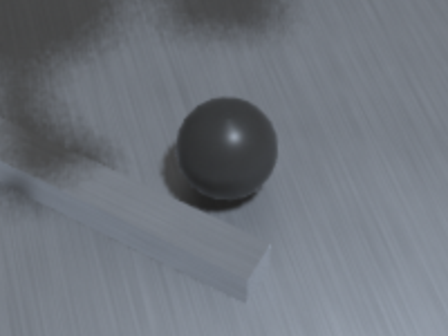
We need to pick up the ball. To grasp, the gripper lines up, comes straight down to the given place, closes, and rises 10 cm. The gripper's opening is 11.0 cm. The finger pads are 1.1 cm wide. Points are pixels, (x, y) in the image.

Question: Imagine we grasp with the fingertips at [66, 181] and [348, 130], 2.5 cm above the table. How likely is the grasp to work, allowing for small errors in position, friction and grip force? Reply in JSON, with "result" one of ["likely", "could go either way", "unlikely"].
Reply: {"result": "could go either way"}
